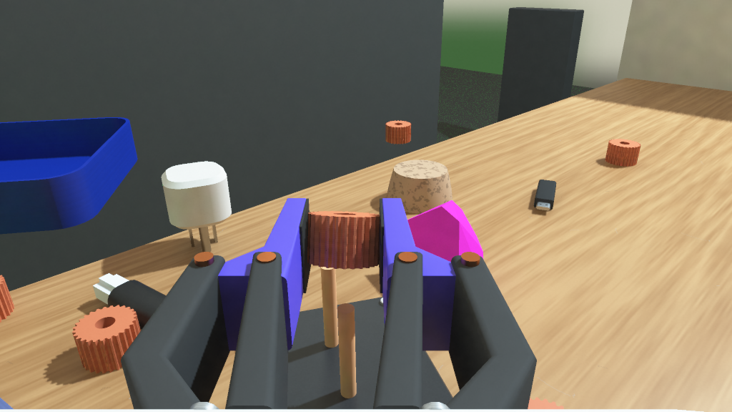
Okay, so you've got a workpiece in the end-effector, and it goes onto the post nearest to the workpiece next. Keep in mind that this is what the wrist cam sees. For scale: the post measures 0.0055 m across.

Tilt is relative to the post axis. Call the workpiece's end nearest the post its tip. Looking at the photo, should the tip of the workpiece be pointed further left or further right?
It should be pointed further right.

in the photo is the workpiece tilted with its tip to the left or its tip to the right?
left

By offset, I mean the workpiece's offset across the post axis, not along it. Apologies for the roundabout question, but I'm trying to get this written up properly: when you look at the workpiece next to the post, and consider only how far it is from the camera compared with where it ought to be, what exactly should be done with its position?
Move it closer to the camera

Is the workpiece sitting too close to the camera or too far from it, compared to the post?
Too far

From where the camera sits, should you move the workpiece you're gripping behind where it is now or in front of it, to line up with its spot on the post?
In front

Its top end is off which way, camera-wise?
Away from the camera.

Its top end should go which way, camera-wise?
Toward the camera.

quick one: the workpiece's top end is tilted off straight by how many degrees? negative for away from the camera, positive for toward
-21°
